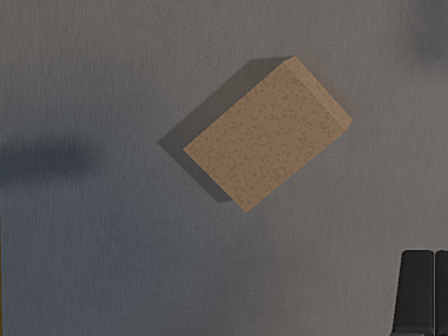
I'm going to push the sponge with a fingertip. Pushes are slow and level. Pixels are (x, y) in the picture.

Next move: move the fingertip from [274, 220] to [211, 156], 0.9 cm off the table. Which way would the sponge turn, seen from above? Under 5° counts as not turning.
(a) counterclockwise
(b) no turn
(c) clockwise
c
